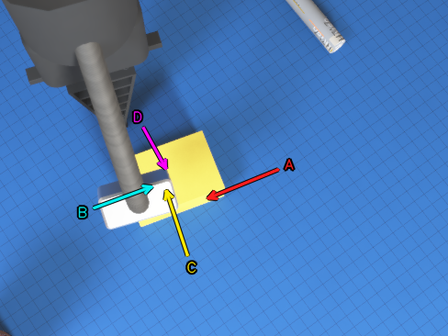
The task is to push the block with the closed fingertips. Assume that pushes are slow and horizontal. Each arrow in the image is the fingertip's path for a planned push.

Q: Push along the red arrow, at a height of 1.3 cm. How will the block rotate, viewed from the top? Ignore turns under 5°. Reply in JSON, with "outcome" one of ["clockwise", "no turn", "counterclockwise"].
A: {"outcome": "clockwise"}
